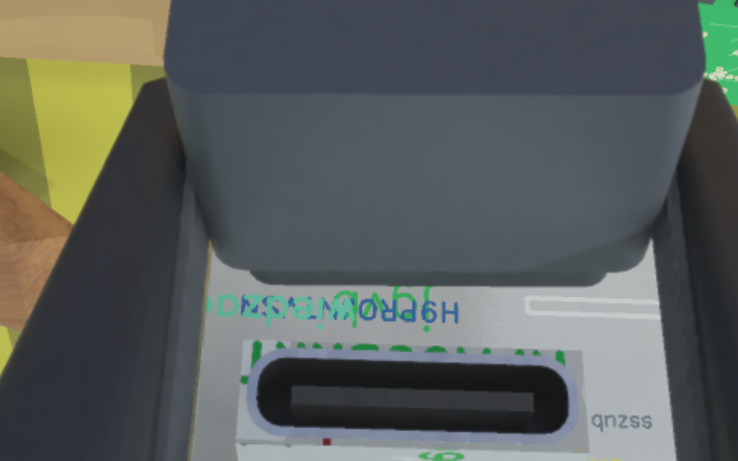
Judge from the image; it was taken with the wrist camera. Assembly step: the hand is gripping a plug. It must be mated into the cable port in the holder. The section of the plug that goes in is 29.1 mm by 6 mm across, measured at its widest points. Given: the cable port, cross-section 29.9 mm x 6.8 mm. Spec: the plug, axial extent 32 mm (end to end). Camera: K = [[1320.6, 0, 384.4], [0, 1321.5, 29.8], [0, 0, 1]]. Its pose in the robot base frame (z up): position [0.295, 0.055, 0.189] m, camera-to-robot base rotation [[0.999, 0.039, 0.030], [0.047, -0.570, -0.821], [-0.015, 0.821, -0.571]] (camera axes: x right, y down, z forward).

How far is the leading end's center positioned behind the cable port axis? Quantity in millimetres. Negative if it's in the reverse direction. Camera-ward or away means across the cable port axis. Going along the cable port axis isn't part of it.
2.5

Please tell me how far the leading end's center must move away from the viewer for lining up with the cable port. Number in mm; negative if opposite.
-2.5

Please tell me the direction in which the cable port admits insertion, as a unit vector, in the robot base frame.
[0.00, -1.00, 0.00]

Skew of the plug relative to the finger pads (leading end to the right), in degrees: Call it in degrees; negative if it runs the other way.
-0.7

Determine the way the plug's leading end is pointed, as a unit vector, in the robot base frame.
[0.06, -1.00, 0.00]

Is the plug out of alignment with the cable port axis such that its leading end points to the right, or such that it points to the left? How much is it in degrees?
Right, 3.5°

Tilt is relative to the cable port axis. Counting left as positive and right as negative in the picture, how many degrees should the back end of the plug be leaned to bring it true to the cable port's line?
-3.5°

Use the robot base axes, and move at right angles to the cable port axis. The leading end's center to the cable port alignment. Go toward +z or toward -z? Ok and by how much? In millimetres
+z, 2.6 mm

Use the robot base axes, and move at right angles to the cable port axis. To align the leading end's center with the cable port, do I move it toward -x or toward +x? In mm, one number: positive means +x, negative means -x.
0.5

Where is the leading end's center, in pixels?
(427,253)

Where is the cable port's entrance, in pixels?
(413,395)

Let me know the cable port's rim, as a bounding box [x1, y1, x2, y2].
[257, 357, 569, 434]

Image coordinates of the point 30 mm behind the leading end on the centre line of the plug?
(432,42)

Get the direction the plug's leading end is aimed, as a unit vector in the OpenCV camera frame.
[0.02, 0.57, 0.82]

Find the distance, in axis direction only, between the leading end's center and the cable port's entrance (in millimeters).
26.0 mm

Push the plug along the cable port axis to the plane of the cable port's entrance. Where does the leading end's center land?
(407,369)

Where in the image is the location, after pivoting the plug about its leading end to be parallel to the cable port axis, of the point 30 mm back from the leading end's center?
(463,43)

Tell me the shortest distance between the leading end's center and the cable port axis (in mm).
2.7 mm
